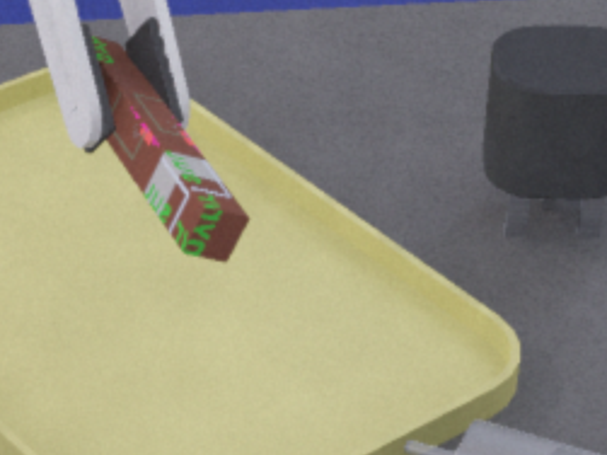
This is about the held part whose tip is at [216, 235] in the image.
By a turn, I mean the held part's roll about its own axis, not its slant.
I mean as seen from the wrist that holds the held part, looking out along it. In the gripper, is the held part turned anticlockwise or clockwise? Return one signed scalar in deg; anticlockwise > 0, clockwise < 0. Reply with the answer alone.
19
